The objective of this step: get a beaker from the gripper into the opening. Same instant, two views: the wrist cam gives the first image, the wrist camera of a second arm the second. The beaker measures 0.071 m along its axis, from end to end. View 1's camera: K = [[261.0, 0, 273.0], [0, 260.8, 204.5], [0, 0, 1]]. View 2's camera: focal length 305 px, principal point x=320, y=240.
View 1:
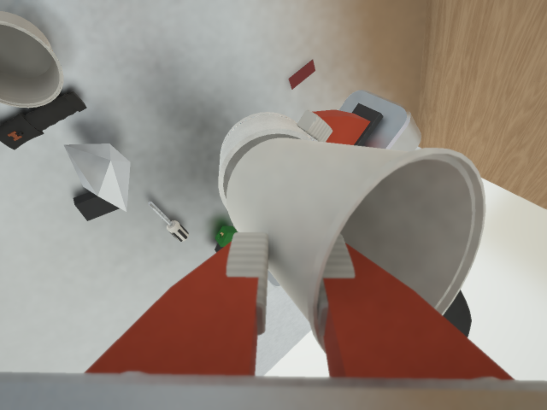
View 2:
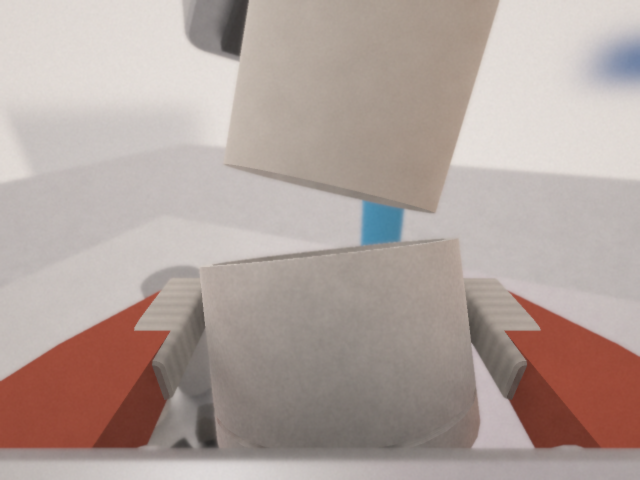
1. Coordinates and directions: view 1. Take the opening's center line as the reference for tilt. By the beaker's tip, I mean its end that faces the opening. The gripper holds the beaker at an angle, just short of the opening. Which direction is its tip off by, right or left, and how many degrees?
Left, 20 degrees
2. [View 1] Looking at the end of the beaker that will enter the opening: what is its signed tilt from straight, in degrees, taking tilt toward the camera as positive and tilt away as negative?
-6°
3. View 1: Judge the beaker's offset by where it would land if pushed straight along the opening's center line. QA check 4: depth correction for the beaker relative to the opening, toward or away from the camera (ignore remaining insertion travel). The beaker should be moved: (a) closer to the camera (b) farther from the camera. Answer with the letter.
b
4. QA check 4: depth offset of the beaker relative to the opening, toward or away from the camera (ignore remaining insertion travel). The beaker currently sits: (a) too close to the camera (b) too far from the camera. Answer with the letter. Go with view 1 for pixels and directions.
a
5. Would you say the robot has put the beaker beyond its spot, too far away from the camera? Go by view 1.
No
